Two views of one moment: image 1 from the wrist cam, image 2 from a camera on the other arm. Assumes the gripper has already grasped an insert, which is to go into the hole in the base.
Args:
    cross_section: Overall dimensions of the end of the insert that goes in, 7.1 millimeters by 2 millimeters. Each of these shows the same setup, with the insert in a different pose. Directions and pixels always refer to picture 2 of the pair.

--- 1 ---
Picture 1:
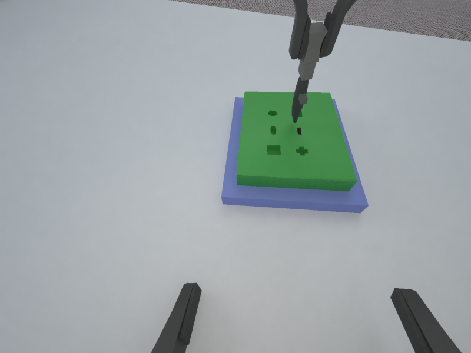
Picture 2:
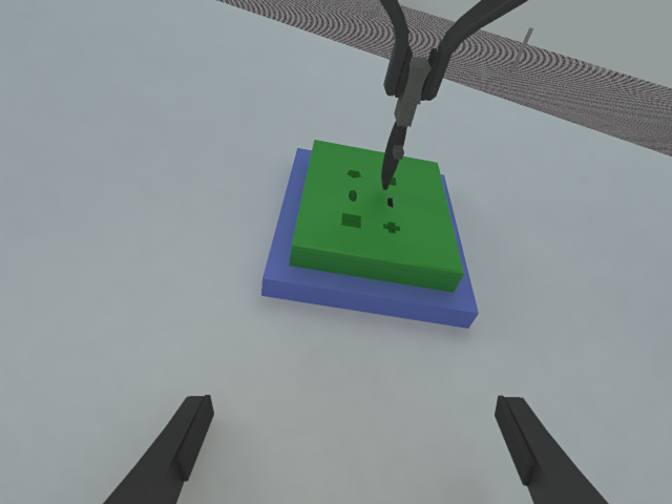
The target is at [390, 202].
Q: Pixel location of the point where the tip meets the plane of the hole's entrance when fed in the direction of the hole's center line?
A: [382, 191]

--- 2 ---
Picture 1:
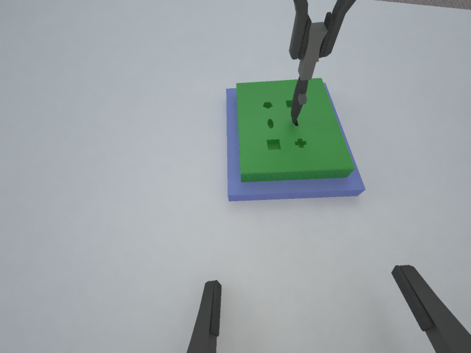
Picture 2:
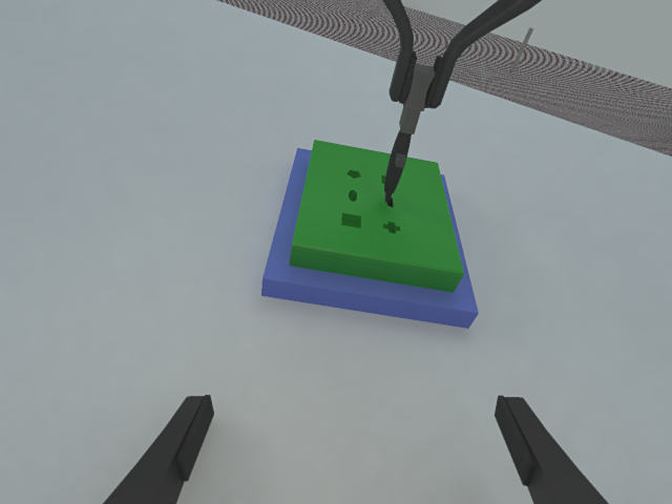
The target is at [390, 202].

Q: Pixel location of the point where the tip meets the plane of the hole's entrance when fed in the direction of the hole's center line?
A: [386, 201]
